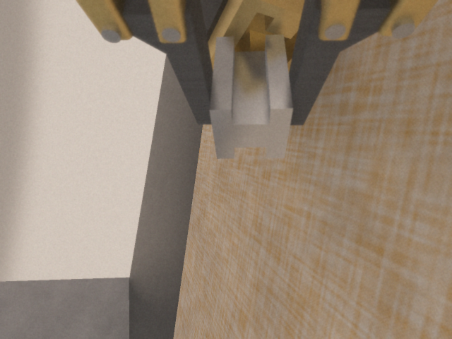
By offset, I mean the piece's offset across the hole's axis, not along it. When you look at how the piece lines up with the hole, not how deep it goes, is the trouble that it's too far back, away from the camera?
Yes
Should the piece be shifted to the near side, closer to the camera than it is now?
Yes
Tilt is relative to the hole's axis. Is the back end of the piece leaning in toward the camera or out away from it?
toward
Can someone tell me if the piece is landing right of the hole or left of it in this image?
It's landing left of it.
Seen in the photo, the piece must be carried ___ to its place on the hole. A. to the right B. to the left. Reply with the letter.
A
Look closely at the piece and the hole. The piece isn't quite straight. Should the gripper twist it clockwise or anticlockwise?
clockwise
